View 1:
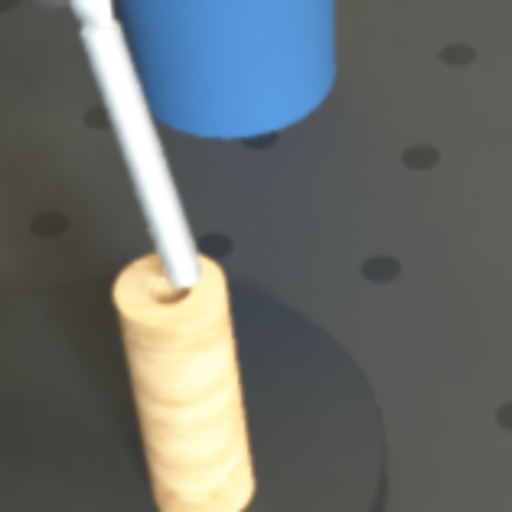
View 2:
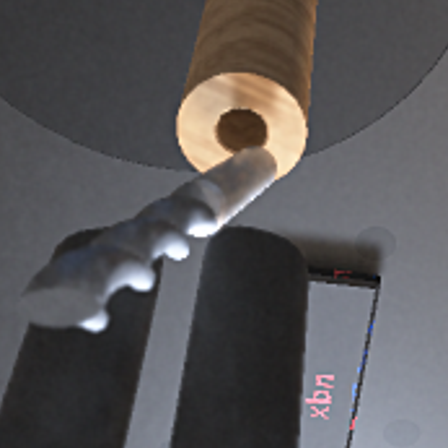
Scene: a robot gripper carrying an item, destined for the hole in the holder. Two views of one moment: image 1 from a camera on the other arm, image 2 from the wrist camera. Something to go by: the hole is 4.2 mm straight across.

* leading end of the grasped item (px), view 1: [186, 281]
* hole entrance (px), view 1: [169, 288]
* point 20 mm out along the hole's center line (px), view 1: [141, 119]
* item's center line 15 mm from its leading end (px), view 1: [134, 131]
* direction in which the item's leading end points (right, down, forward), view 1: [0.26, 0.81, 0.53]
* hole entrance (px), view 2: [241, 131]
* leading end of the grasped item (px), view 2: [255, 167]
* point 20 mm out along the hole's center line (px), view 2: [219, 271]
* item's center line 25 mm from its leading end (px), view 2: [198, 208]
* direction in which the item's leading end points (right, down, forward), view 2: [0.07, -0.17, 0.98]
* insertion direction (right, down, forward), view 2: [0.01, -0.57, 0.82]
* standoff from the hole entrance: 2.1 mm
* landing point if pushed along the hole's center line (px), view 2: [257, 154]
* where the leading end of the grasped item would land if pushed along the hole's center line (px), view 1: [189, 298]
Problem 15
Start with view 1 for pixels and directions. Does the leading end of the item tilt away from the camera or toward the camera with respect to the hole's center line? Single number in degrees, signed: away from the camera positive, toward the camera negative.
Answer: -23
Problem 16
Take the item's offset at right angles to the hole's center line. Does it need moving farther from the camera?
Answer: Yes.
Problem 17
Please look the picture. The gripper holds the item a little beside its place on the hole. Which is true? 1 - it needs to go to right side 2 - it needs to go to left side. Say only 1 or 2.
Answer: 2
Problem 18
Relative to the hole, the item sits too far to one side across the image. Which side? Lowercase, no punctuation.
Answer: right
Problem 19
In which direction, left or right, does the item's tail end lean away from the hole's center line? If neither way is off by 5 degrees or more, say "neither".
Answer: left
